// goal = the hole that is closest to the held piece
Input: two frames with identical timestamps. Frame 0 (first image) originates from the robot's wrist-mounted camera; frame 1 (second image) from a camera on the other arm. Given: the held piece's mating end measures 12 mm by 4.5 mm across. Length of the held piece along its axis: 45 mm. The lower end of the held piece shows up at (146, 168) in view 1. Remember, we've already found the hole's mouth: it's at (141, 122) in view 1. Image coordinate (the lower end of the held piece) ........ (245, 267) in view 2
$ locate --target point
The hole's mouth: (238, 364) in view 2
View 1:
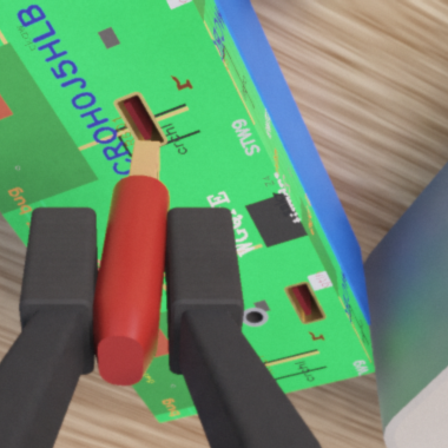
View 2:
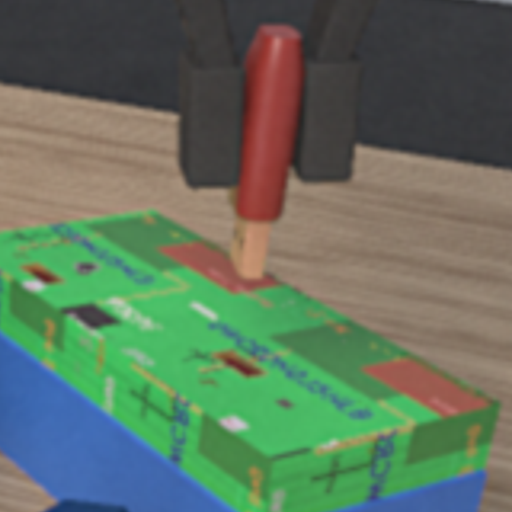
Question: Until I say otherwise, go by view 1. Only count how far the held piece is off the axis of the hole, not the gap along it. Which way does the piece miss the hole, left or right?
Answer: right
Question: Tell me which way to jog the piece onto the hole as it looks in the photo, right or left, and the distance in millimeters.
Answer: Left, 2.3 millimeters
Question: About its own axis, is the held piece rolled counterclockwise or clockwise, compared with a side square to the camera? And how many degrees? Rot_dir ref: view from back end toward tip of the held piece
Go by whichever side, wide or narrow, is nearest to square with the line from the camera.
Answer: 5.7° counterclockwise
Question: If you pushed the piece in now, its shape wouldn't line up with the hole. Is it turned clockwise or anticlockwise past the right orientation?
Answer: It's turned clockwise past it.
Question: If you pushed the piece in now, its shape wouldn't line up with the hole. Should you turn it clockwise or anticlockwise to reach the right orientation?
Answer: Turn it anticlockwise.
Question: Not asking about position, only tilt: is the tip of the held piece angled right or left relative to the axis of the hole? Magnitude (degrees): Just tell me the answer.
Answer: 0.1° right
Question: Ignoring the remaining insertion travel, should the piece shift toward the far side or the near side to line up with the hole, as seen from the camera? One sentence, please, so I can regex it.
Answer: It should shift toward the far side.
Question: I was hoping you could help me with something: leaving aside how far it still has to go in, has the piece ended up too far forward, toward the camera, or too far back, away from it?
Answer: forward
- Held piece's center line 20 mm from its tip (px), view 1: (136, 242)
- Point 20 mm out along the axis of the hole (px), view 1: (131, 183)
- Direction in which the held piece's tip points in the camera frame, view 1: [0.09, -0.68, 0.73]
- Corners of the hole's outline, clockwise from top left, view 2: (212, 354), (230, 351), (265, 373), (247, 377)
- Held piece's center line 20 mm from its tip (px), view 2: (260, 169)
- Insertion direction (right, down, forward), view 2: [-0.06, 0.84, 0.53]
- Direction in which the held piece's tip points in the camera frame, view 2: [-0.06, 0.84, 0.54]
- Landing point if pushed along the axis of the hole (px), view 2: (230, 377)
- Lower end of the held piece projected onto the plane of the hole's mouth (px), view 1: (156, 94)
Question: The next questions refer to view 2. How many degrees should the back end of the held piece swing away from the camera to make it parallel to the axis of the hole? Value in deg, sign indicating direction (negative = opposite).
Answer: 0.2
